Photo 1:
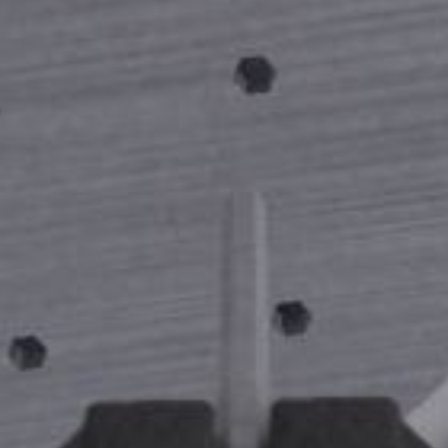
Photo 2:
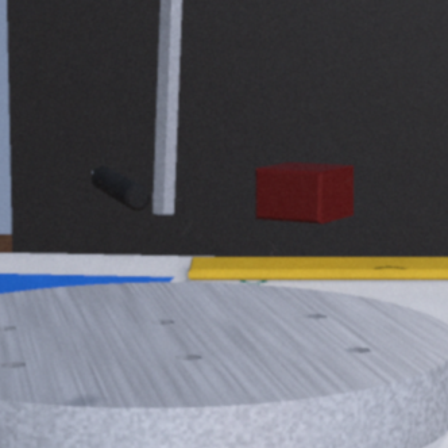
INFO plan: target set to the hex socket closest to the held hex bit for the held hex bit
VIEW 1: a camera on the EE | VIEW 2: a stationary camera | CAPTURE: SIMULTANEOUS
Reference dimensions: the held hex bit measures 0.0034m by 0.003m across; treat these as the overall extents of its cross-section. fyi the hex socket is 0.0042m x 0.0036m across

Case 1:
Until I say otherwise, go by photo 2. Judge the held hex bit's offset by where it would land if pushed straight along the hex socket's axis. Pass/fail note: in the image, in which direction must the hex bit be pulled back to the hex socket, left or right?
Right
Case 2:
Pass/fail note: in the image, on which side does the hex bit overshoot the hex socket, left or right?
Left
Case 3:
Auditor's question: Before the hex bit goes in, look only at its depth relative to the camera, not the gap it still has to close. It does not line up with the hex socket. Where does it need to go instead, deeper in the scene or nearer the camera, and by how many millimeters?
Nearer the camera, 1.1 mm
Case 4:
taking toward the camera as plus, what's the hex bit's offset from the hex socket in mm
-1.1 mm
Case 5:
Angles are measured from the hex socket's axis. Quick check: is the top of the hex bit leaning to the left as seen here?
No.
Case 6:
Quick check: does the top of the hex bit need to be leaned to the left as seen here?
Yes.
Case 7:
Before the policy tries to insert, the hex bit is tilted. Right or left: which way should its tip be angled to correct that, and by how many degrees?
Right, 3 degrees
